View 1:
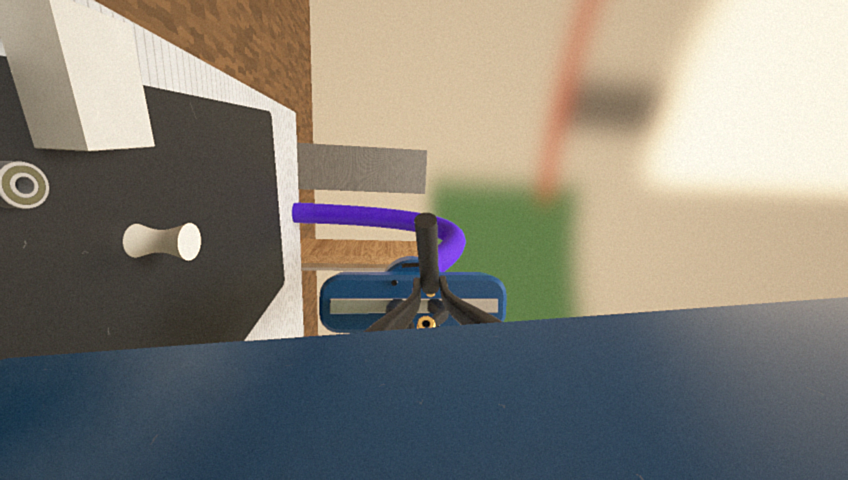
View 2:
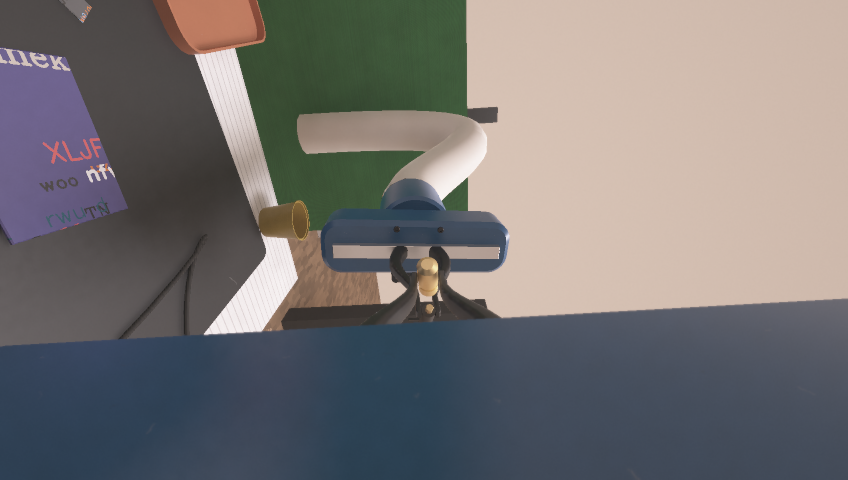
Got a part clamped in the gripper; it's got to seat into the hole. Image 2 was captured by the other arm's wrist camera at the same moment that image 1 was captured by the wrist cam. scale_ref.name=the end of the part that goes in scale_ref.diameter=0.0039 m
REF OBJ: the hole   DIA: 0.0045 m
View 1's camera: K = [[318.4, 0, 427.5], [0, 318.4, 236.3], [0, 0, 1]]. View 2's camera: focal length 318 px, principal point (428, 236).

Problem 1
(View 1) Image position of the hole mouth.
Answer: (426, 323)

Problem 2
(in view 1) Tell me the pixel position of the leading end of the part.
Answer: (430, 293)

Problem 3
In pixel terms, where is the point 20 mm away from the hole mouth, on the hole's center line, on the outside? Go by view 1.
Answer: (429, 301)

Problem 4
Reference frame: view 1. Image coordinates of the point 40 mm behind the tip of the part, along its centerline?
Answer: (426, 228)

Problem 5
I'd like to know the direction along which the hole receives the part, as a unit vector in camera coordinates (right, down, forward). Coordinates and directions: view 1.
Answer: [-0.08, 0.70, 0.71]

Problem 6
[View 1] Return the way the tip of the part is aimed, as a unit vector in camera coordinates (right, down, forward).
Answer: [0.05, 0.69, 0.72]

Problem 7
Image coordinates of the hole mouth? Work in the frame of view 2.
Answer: (428, 288)

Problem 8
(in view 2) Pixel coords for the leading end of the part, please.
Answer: (429, 307)

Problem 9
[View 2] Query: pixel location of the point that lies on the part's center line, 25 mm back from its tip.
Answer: (425, 321)

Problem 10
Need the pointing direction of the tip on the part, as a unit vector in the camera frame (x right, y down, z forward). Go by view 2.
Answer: [0.10, -0.53, -0.84]

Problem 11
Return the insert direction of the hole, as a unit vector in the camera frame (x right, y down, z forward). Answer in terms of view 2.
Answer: [-0.02, -0.54, -0.84]

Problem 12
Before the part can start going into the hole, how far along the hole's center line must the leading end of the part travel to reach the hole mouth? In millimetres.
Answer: 26.2 mm

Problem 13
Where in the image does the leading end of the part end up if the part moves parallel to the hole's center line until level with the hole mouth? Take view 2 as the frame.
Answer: (428, 287)

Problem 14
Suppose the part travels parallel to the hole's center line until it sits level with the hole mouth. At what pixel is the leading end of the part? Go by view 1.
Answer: (426, 323)

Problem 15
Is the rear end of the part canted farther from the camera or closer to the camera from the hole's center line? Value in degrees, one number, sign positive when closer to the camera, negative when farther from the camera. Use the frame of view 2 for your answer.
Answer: 0

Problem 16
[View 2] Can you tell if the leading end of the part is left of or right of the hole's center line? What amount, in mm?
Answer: Right, 0.1 mm

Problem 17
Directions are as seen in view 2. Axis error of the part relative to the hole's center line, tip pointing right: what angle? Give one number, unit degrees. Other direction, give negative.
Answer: 7

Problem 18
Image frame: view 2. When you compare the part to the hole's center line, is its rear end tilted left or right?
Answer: Left
